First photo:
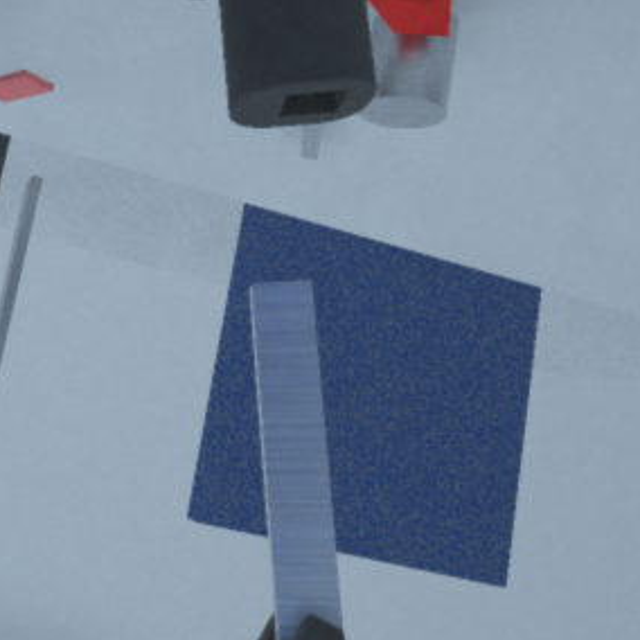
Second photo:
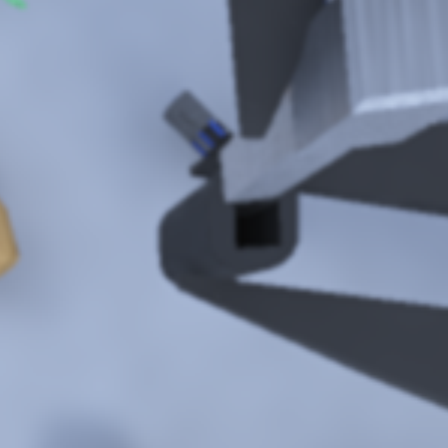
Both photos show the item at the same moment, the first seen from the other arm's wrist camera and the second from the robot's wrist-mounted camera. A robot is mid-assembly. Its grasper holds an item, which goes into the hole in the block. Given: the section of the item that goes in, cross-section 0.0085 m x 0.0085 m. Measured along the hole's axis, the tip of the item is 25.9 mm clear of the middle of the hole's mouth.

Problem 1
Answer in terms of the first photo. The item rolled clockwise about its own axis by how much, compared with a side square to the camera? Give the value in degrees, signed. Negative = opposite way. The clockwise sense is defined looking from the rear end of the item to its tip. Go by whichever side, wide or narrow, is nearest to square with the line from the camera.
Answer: 5

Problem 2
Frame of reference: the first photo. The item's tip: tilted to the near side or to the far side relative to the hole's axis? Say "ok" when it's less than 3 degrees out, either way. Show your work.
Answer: If it were straight, the item would be seen about 81° from end-on
It's seen about 83° from end-on
Its rear end leans 83 - 81 = 2° to the far side, so its tip points to the near side
Answer: ok

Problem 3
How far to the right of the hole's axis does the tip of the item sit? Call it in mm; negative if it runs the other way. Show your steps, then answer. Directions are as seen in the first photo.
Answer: Tip at (279, 285), hole at (312, 103)
Gap along the axis ≈ 25.9 mm
Pushed straight in, it lands at (263, 124)
Its miss has a component of 50.7 px left
Scale that way ≈ 6.88 px/mm
Offset = 50.7 / 6.88 = 7.4 mm
Answer: -7.4

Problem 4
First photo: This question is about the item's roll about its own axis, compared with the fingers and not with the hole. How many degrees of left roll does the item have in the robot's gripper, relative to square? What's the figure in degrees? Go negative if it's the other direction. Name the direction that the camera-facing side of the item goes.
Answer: 7

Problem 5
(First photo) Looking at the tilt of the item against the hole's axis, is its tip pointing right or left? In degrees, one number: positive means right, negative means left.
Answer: 1

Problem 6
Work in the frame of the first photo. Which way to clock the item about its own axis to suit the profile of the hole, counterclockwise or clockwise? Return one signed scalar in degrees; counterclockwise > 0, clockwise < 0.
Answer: -3

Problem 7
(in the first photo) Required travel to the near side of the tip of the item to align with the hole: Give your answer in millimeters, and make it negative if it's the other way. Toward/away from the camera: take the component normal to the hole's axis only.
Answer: 6.1
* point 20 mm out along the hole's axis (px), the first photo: (326, 234)
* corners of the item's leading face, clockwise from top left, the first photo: (251, 283), (311, 280), (305, 287), (249, 290)
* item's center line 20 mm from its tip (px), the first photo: (290, 419)
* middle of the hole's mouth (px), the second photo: (257, 224)
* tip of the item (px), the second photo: (248, 173)
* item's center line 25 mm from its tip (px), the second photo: (281, 146)
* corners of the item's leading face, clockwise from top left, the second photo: (220, 151), (271, 144), (276, 195), (225, 202)
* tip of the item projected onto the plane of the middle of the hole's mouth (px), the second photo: (217, 194)

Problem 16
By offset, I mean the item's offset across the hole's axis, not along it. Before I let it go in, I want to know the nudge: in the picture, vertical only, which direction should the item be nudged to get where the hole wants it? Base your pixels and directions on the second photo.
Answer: Down

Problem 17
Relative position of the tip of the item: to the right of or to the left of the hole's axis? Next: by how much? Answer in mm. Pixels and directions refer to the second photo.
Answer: 7.7 mm left
